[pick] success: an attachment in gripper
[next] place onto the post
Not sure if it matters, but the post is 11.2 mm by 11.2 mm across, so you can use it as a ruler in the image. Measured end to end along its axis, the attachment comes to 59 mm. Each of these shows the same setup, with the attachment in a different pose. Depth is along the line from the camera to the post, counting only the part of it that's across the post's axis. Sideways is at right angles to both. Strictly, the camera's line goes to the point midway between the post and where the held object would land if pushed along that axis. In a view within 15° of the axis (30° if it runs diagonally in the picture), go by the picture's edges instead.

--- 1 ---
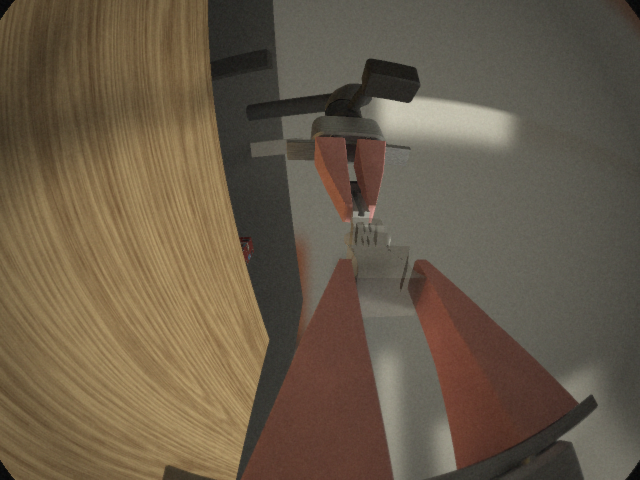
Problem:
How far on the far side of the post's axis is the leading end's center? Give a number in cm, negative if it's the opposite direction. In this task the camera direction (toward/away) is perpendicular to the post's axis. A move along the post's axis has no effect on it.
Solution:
0.00

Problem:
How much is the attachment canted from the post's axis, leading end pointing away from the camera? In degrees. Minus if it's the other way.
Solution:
0.0

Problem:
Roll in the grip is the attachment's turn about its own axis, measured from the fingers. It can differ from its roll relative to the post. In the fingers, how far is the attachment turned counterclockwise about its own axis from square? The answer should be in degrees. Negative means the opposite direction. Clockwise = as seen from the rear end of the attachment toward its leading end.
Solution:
0.0

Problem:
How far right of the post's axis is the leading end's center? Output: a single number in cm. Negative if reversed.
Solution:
0.00

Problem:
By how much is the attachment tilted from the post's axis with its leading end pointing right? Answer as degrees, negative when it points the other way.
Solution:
0.0

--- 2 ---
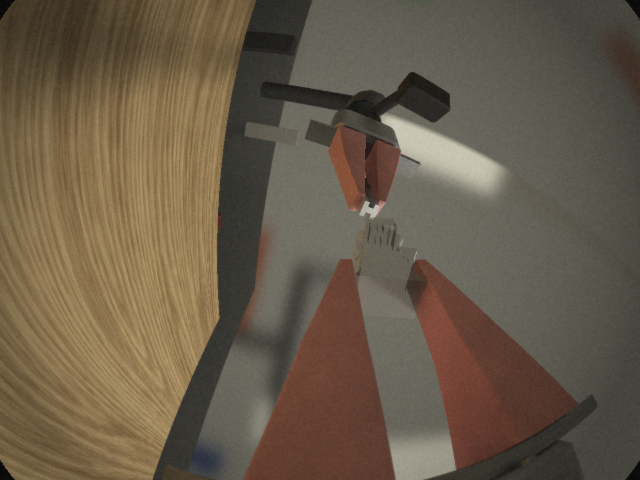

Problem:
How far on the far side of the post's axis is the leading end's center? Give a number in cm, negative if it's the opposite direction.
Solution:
0.33

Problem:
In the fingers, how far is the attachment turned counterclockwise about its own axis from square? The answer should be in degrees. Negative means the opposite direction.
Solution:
0.1

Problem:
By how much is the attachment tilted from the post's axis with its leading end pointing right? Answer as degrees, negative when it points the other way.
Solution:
7.6

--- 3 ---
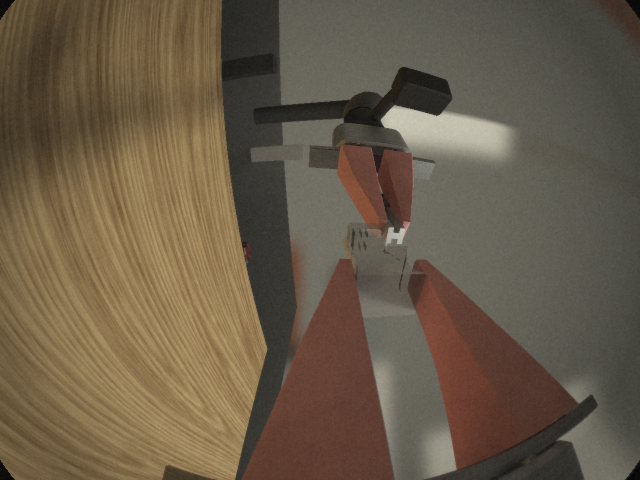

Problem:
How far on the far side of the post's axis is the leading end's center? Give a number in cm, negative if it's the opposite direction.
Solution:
-1.14

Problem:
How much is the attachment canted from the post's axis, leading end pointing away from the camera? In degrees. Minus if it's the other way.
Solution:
1.4

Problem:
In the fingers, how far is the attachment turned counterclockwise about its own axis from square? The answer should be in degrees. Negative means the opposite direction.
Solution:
0.0

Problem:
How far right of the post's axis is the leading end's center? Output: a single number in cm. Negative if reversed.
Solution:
-1.96

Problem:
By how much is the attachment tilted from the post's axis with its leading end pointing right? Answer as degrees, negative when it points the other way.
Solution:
-3.0

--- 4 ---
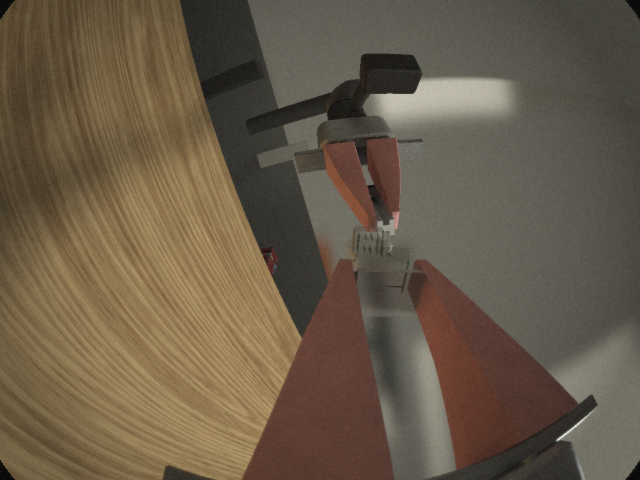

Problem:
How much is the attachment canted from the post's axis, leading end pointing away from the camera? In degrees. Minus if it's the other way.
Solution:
7.5

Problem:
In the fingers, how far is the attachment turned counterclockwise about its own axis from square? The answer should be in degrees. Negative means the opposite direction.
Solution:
-0.1

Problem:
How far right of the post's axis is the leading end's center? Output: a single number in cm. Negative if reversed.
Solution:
-1.43
